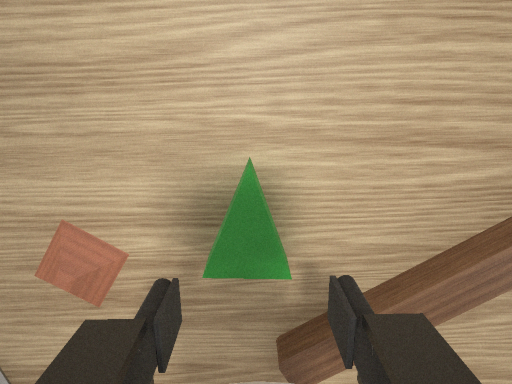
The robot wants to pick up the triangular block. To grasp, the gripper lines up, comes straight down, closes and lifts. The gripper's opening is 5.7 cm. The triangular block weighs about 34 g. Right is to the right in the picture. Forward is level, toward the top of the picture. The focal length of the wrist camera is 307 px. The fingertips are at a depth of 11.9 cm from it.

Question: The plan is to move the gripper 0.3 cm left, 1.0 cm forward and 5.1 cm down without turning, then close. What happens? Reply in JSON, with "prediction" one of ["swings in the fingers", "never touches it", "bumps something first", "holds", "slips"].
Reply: {"prediction": "holds"}
